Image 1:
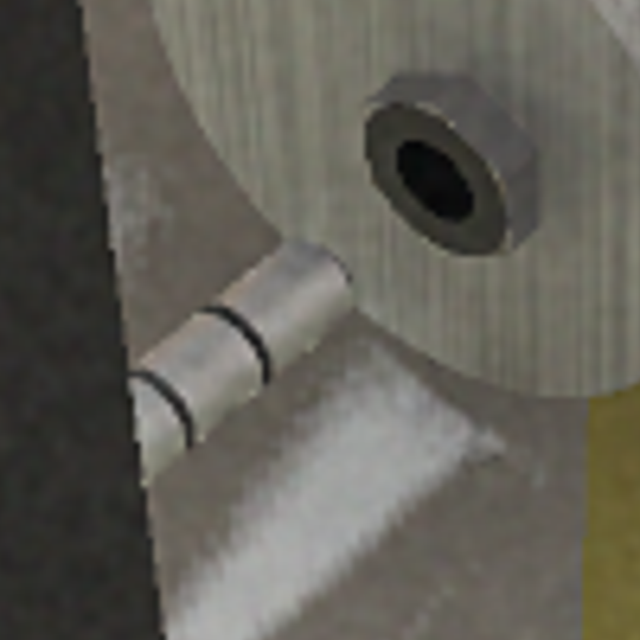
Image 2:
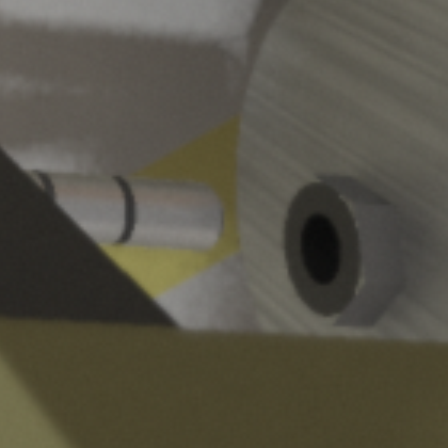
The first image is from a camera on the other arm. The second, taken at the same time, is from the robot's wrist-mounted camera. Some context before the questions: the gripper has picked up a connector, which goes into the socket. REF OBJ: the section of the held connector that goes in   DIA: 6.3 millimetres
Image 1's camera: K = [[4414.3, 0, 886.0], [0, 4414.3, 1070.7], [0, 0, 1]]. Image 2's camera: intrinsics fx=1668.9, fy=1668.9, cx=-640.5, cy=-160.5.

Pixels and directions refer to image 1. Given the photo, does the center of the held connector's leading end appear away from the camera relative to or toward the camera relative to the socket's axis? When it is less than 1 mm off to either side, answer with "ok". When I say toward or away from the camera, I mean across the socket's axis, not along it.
away
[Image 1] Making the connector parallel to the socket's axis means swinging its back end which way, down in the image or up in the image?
down
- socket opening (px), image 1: (435, 181)
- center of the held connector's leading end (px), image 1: (326, 272)
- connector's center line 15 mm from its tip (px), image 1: (174, 396)
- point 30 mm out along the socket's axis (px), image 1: (146, 447)
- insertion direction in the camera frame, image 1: [0.56, -0.67, 0.49]
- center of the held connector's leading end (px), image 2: (211, 217)
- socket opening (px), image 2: (320, 248)
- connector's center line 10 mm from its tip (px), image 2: (107, 209)
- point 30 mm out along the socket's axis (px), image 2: (0, 232)
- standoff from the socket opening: 9.6 mm
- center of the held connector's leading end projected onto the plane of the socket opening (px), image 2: (312, 222)
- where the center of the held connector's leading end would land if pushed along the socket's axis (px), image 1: (415, 190)
